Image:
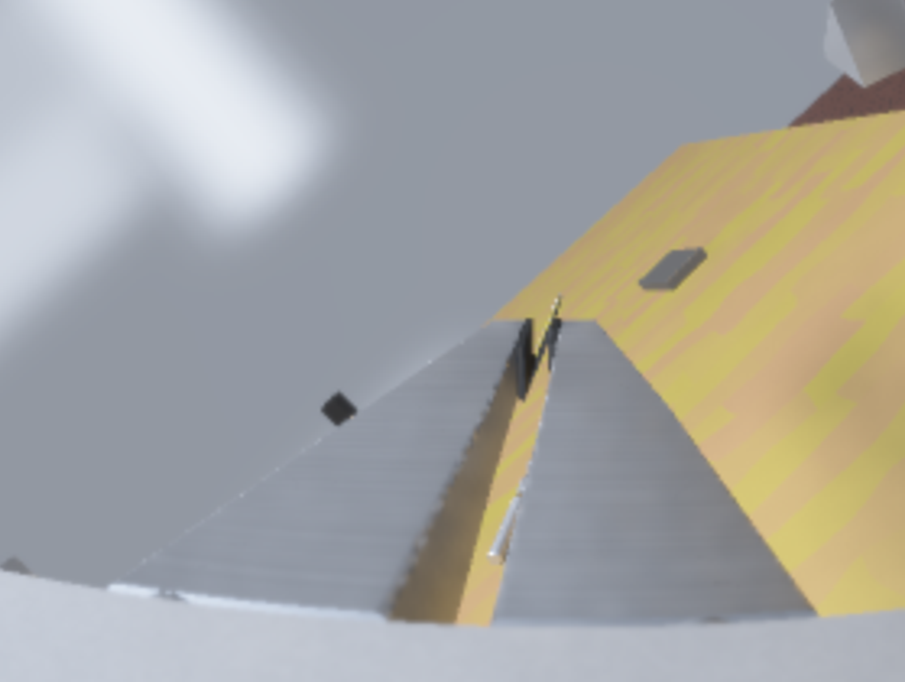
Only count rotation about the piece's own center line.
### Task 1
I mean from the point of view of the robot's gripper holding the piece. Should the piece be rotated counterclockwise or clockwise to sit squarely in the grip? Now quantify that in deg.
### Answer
23° counterclockwise
